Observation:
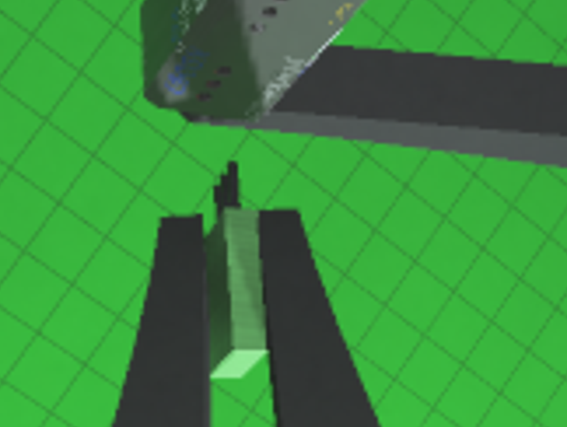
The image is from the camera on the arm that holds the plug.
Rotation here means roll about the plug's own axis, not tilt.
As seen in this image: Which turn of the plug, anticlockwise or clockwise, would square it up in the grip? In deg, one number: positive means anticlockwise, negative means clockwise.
18

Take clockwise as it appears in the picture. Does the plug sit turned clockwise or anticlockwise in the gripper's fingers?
clockwise

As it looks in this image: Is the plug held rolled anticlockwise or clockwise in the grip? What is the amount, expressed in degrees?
clockwise, 18°
